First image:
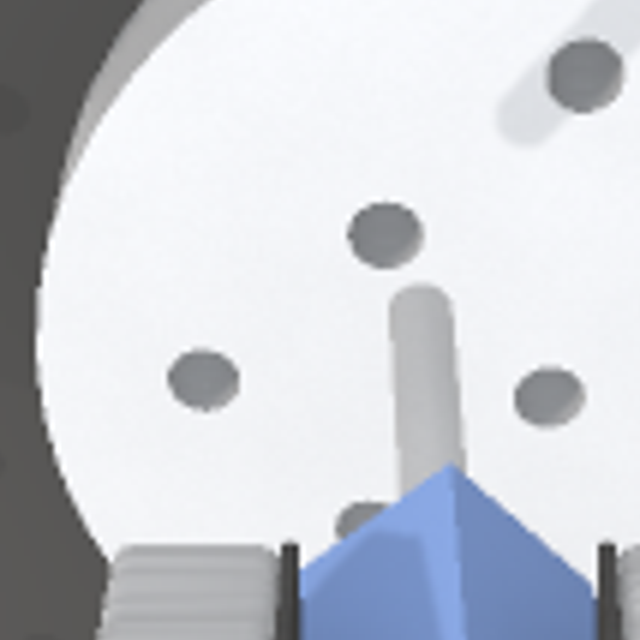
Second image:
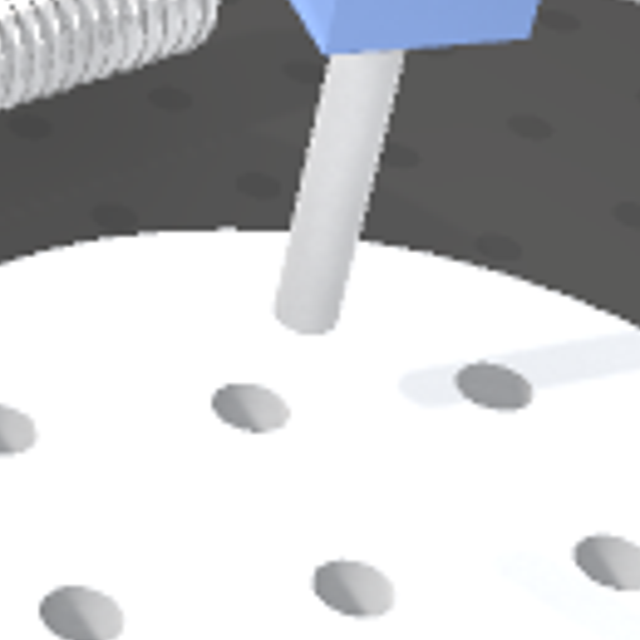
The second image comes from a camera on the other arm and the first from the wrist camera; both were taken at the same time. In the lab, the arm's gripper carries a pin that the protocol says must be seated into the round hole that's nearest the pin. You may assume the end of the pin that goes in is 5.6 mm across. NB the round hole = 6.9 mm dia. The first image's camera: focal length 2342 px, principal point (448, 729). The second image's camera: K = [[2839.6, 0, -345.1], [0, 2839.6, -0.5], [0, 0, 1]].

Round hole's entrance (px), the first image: (385, 235)
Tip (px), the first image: (420, 310)
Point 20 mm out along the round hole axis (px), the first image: (384, 353)
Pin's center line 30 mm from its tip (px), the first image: (436, 536)
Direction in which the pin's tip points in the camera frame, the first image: [-0.05, -0.72, 0.69]
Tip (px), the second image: (305, 313)
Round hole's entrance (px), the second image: (250, 407)
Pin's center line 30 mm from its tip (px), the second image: (371, 36)
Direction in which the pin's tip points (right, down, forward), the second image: [-0.04, 0.81, 0.59]
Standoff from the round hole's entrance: 0.012 m
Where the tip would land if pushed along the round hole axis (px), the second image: (282, 423)
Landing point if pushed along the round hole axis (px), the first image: (420, 240)

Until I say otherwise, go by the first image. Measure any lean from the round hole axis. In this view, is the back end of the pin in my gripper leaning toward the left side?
No

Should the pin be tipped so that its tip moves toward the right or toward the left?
Its tip should move toward the right.

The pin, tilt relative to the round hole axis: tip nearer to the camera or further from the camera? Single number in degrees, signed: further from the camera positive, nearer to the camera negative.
-5

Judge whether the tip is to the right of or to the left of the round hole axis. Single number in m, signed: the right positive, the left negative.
0.003

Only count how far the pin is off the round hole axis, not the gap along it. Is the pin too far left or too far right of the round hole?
right
